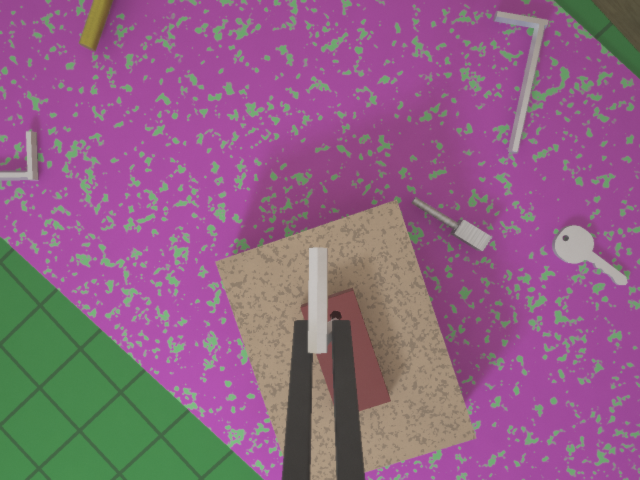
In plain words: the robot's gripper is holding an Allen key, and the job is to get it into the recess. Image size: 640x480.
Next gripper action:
Swing the Allen key's tail end 4 degrees right and 10 degrees down in the image, pivoting on its leading end. Turn it 18 degrees counterclockwise, as seen from its tail end. Move the Allen key 1 mm down in the image. Then slide it straight in.

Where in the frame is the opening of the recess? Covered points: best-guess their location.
(335, 316)

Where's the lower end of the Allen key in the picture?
(335, 324)

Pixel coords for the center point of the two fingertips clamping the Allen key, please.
(322, 332)

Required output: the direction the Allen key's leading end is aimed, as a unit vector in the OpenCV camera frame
[0.11, 0.13, 0.99]

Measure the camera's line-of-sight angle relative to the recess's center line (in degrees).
12

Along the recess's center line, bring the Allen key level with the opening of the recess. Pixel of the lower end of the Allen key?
(335, 314)

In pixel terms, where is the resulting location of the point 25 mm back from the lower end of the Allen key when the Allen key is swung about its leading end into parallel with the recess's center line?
(335, 337)
